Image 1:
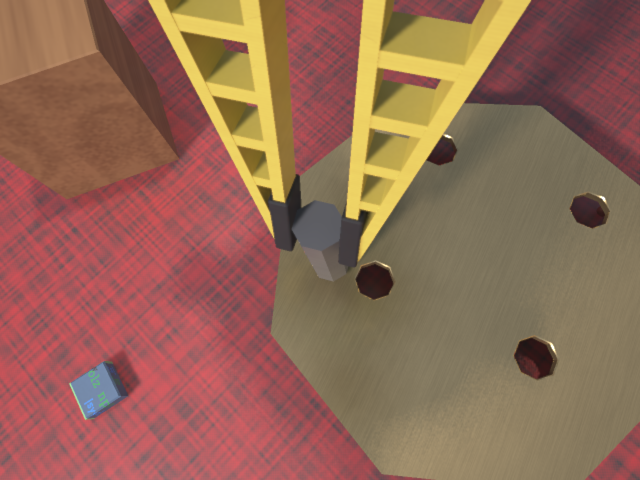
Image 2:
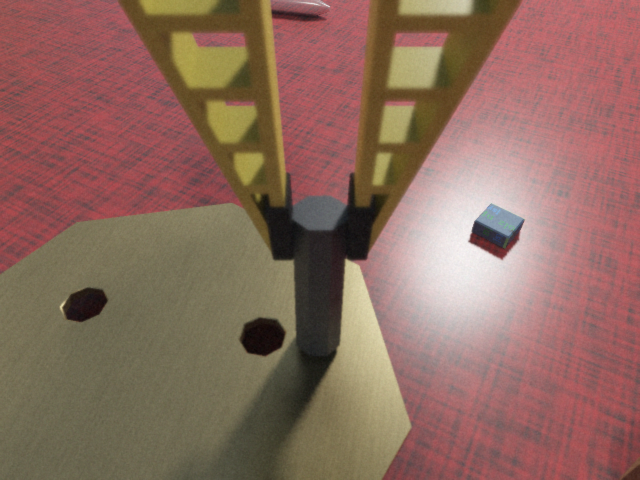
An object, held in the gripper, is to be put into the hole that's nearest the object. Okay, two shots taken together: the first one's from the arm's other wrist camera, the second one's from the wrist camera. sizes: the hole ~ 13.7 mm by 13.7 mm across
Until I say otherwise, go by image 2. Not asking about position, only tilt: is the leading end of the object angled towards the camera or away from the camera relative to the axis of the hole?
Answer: towards
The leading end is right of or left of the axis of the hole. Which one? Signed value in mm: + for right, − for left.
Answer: 17
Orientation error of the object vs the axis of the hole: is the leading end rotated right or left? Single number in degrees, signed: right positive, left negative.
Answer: -1
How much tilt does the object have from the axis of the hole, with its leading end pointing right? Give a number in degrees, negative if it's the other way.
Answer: -1
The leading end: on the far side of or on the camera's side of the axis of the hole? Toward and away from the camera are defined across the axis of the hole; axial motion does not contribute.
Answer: camera's side
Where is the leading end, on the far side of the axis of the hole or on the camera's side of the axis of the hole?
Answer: camera's side
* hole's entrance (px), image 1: (374, 280)
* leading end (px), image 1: (330, 262)
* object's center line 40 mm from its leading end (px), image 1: (321, 234)
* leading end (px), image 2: (318, 337)
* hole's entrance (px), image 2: (262, 335)
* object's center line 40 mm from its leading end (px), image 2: (319, 242)
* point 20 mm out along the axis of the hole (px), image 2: (256, 296)
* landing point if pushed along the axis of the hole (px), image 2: (318, 340)
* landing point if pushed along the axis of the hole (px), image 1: (331, 263)
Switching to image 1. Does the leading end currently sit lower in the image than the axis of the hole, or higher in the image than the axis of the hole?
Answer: higher
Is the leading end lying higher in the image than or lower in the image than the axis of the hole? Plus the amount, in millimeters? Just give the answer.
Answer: higher, 7 mm
